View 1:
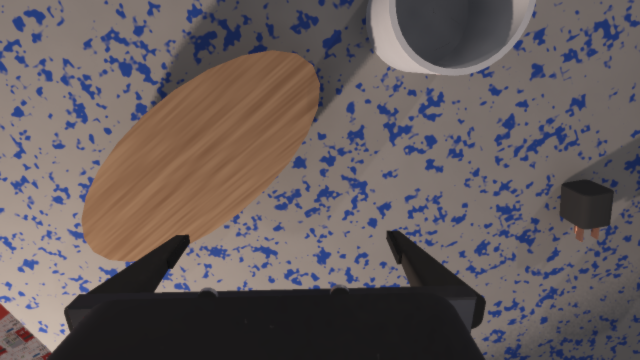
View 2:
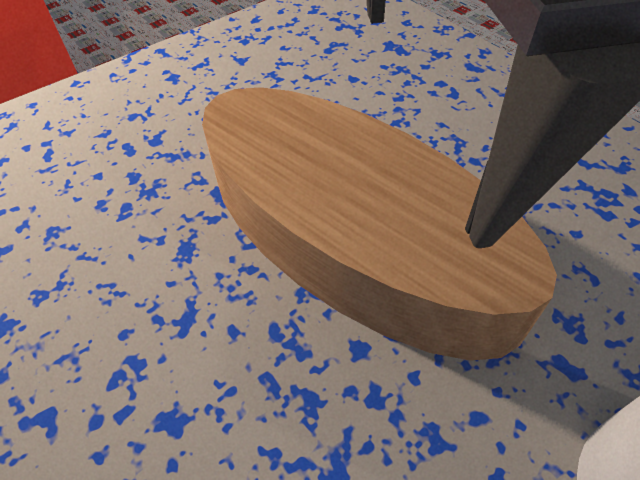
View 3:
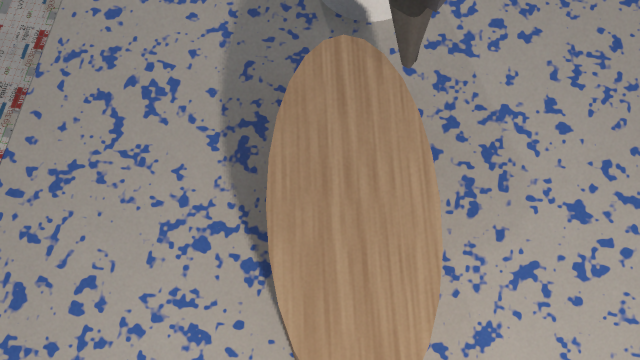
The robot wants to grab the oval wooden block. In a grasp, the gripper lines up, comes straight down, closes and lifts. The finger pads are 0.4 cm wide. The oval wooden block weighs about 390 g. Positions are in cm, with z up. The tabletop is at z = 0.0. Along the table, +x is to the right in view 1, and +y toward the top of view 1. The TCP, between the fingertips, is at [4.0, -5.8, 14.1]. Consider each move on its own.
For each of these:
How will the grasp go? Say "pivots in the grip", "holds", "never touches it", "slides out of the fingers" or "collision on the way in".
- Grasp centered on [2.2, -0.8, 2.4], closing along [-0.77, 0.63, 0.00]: pivots in the grip
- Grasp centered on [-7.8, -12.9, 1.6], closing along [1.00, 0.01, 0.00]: slides out of the fingers
